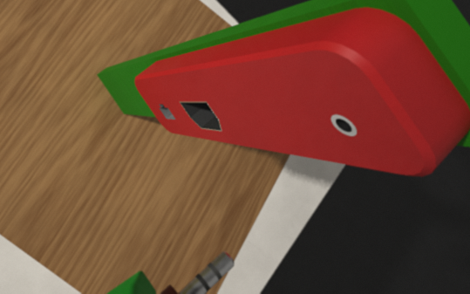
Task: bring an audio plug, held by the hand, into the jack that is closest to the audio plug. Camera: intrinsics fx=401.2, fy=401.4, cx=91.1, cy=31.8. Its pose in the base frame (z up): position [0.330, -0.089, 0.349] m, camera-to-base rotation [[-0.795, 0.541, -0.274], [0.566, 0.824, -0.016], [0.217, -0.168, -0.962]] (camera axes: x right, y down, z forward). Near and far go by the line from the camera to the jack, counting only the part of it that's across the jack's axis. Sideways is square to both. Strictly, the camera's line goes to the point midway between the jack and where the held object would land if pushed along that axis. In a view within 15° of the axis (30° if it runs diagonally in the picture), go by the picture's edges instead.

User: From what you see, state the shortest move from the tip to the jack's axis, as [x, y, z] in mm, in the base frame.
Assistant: [0.0, -3.5, 0.2]
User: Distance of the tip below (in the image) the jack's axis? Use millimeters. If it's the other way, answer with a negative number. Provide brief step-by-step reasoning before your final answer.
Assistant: Tip at [229, 257], jack at [343, 125]
Gap along the axis ≈ 43.3 mm
Pushed straight in, it lands at [351, 136]
Its miss has a component of 13.5 px down in the image
Scale that way ≈ 4.75 px/mm
Offset = 13.5 / 4.75 = 2.8 mm
Answer: 2.8
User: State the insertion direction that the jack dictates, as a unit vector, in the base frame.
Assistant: [-1.00, 0.00, 0.00]
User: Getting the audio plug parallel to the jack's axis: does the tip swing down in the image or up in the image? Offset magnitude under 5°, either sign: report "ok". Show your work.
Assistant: Tip at [229, 257]
10 mm back along its center line: [196, 288]
If it were straight, that would be at [196, 289]
The difference has a component of 1.0 px up in the image
At about 5.59 px/mm, that's 1.0 / 5.59 = 0.2 mm
Its rear end leans asin(0.2 / 10) = 1° that way, so its tip points down in the image
Answer: ok
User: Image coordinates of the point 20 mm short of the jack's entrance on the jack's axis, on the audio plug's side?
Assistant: [290, 176]
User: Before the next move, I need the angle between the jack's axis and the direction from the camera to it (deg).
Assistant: 57°
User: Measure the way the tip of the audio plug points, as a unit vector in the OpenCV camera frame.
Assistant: [0.81, -0.52, 0.27]
